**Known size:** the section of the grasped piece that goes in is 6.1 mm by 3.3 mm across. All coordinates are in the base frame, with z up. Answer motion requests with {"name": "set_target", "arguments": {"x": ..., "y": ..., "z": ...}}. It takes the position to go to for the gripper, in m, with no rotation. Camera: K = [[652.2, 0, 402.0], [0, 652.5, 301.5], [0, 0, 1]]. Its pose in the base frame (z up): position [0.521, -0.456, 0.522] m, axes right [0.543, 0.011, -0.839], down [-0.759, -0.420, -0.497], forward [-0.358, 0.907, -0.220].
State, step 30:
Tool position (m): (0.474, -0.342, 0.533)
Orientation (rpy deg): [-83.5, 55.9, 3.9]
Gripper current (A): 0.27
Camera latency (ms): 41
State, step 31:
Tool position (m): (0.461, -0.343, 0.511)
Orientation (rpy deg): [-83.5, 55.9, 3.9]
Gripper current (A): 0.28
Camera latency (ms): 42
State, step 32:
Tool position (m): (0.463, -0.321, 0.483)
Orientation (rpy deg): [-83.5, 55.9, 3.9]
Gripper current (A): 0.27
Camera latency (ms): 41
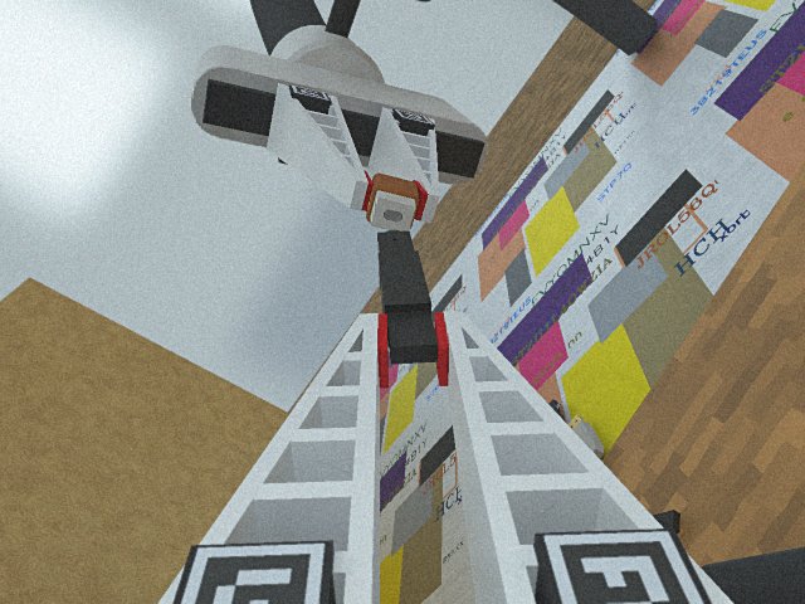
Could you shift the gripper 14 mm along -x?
{"name": "set_target", "arguments": {"x": 0.449, "y": -0.321, "z": 0.483}}

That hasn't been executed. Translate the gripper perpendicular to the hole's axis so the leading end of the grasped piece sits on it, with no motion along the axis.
{"name": "set_target", "arguments": {"x": 0.464, "y": -0.321, "z": 0.483}}

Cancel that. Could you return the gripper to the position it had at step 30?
{"name": "set_target", "arguments": {"x": 0.474, "y": -0.342, "z": 0.533}}
